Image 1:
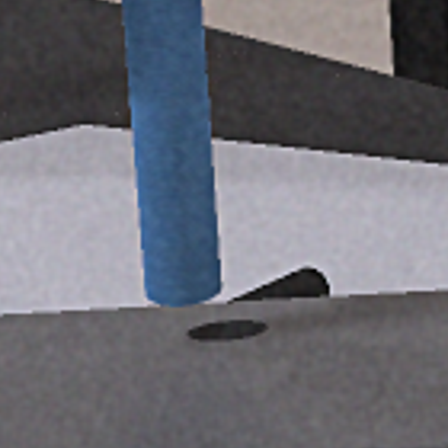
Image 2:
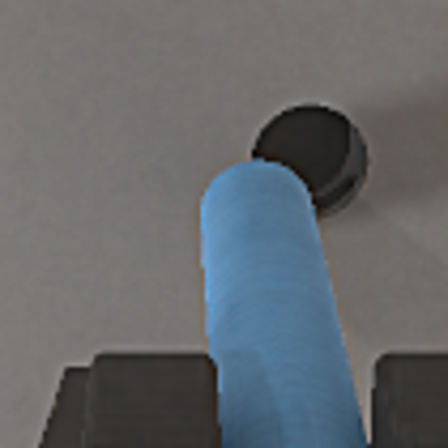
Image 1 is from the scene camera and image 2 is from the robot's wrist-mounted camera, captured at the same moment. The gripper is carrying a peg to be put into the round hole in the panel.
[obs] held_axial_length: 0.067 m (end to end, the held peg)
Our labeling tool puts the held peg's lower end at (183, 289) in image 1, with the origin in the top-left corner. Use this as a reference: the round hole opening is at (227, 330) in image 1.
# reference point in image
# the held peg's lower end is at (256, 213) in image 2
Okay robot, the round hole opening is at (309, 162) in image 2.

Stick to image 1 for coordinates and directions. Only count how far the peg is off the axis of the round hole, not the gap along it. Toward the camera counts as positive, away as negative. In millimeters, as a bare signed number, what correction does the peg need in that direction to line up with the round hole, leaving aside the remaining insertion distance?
-4.1
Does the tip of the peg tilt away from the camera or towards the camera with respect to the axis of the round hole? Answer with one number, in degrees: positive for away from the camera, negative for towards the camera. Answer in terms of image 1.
+12
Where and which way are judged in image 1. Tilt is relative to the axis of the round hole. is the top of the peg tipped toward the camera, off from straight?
yes
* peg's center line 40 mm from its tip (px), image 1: (166, 57)
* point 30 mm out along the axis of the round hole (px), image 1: (215, 149)
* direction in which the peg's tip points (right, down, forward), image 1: [0.02, 0.95, 0.30]
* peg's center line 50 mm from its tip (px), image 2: (288, 432)
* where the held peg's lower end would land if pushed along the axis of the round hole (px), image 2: (253, 201)
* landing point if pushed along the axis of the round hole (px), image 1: (187, 340)
